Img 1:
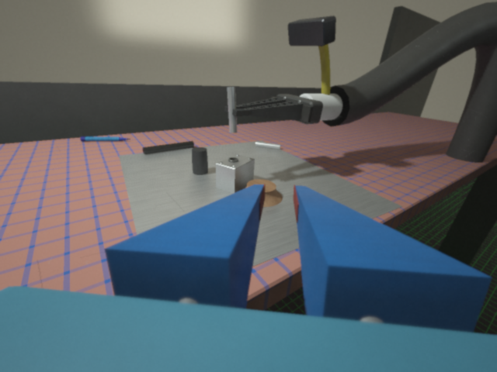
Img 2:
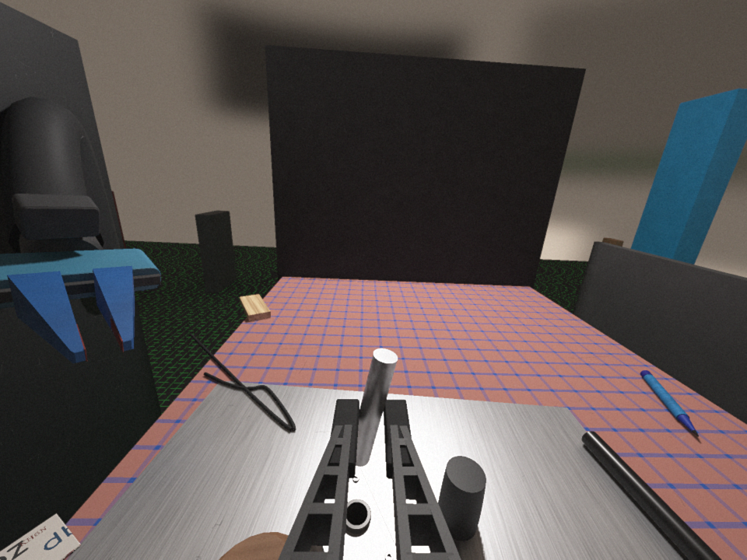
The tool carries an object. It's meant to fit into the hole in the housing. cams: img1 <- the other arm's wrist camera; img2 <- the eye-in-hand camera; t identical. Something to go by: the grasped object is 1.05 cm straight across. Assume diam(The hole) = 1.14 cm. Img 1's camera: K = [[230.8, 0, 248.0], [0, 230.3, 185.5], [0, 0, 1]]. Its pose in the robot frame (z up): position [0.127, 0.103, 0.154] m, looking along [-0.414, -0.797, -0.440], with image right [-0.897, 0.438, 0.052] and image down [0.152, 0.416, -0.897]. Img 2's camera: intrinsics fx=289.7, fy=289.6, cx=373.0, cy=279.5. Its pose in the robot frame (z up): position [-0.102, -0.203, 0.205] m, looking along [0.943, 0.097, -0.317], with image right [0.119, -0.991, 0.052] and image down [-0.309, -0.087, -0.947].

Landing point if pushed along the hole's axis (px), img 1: (232, 159)
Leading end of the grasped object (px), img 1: (233, 132)
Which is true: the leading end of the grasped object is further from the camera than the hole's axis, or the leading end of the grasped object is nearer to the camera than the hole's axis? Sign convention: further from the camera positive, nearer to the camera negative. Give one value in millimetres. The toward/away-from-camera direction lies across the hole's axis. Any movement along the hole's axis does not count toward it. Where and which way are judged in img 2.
0.8
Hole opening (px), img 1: (233, 158)
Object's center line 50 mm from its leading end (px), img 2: (381, 370)
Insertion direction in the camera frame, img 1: [-0.05, 0.90, 0.44]
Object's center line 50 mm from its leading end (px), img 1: (231, 93)
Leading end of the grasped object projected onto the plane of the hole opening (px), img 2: (356, 511)
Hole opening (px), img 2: (356, 513)
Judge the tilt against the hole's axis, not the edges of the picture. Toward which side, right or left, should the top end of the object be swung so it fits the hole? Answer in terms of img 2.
left
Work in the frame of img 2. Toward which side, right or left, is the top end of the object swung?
right
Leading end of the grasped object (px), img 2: (359, 456)
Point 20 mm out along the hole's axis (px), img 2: (358, 485)
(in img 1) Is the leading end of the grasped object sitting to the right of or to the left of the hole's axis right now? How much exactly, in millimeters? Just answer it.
Left, 0.6 mm
